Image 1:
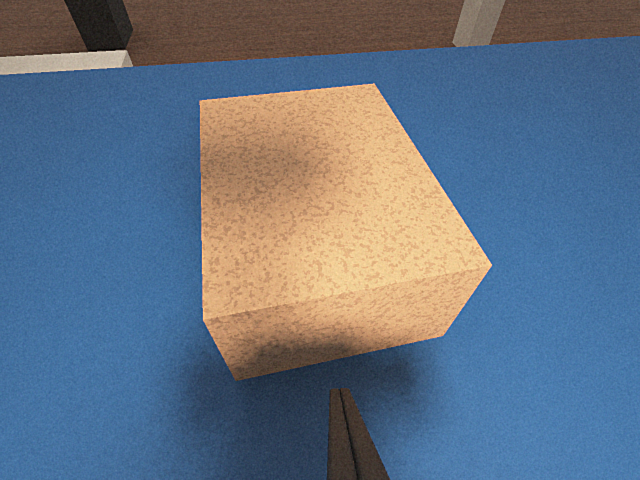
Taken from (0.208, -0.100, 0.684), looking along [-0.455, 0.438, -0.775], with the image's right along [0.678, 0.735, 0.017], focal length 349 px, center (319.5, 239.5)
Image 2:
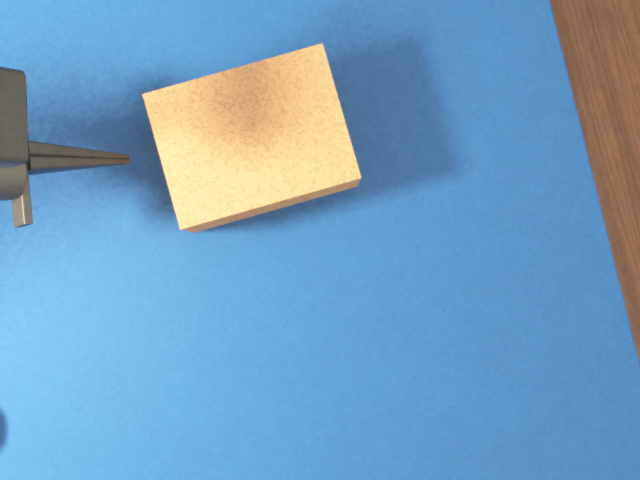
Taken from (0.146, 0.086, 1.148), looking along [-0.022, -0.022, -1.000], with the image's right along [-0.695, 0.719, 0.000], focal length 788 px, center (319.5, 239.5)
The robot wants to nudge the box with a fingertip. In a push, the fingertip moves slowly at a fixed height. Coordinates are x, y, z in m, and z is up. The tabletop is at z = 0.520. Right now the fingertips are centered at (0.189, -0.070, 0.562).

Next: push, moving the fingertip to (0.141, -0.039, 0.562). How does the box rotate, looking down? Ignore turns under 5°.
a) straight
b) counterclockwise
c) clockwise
a

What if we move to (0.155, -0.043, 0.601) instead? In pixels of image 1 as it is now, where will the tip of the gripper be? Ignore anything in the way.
(332, 217)

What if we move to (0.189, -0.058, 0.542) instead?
(358, 386)

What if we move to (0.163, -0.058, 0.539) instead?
(314, 341)

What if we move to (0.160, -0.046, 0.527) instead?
(327, 331)

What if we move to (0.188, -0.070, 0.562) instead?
(336, 390)

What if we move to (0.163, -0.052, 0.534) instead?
(325, 338)

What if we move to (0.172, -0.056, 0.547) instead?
(332, 345)
